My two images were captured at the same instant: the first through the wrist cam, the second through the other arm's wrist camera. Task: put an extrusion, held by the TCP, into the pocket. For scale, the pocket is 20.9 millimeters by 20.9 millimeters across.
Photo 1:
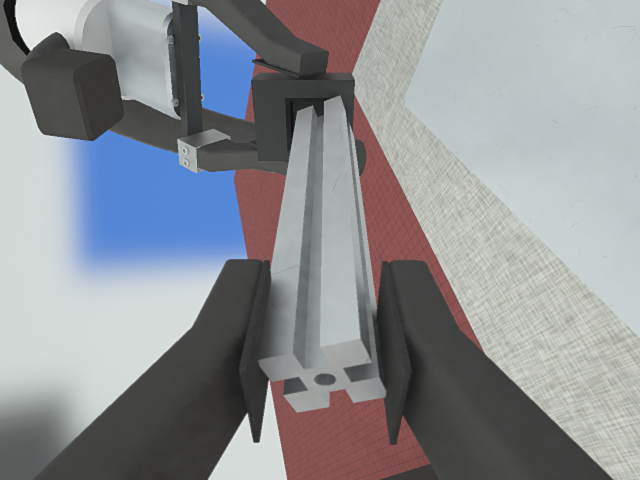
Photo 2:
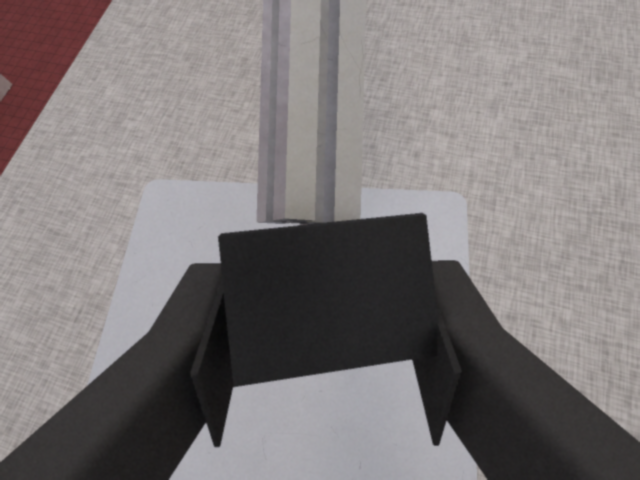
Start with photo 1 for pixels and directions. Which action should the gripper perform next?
Tilt the extrusion's tail end 8 degrees up in the image, pivoting on its tip. Twist it 20 degrees clockwise, as seen from its tail end. Move the extrusion 0.6 cm left and 0.1 cm down in the image. Then slide it straight in.

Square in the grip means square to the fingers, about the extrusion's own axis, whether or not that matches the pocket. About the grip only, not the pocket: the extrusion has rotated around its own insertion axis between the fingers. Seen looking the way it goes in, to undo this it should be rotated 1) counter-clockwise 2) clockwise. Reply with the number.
2

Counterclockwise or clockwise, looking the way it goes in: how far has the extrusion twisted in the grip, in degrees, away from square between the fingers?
counterclockwise, 20 degrees
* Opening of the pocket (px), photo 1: (313, 126)
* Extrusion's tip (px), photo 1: (326, 124)
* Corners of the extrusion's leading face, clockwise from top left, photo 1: (297, 111), (340, 95), (354, 136), (313, 150)
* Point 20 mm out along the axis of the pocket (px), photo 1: (312, 138)
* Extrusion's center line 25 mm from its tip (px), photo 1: (326, 148)
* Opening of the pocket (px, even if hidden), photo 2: (315, 229)
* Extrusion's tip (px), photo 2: (306, 222)
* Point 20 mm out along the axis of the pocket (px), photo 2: (306, 147)
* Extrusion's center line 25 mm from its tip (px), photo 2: (308, 126)
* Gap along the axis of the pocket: 0.2 cm
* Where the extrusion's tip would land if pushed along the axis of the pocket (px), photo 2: (307, 231)
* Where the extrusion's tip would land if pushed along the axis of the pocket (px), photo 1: (326, 123)

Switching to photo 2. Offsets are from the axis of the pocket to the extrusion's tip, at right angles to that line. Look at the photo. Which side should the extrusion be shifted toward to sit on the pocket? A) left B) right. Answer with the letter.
B

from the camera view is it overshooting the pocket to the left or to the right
to the left
